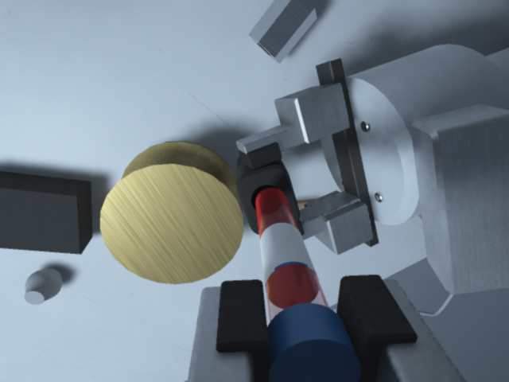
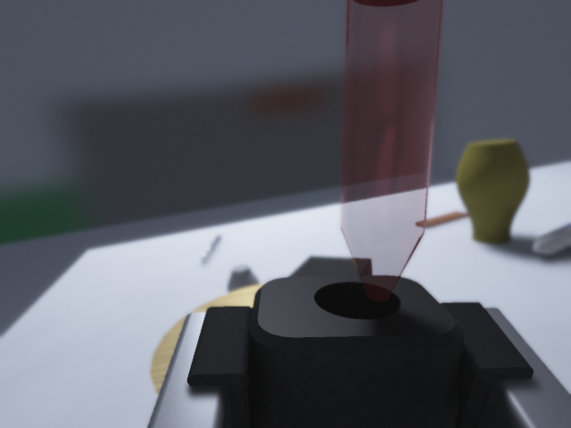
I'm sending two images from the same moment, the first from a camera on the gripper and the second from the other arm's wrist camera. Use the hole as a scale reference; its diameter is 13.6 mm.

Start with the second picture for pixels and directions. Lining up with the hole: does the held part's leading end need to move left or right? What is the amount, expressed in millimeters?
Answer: Left, 3.2 mm
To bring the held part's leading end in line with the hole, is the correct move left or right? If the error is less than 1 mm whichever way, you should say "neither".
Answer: Left
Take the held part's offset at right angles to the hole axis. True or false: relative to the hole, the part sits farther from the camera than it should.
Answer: False
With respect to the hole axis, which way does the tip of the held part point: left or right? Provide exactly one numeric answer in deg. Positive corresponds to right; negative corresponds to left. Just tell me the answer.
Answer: 0
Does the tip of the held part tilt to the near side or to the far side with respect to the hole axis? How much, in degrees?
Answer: 0°
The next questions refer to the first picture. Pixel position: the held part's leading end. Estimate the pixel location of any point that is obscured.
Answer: (269, 193)
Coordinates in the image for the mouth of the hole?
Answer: (266, 199)
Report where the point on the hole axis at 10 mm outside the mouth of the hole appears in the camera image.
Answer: (268, 208)
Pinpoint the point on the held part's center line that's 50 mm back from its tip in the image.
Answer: (284, 254)
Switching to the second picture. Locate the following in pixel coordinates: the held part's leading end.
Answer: (377, 297)
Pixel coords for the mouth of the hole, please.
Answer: (356, 298)
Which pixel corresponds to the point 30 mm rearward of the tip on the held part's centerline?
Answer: (388, 93)
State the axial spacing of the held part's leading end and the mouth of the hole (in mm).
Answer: 1.0 mm
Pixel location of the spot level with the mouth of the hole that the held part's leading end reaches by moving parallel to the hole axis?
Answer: (377, 303)
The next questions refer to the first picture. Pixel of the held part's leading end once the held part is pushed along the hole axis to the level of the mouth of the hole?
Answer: (268, 192)
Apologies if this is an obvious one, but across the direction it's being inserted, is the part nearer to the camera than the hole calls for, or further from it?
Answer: nearer
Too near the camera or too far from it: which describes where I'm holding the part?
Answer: Too near the camera.
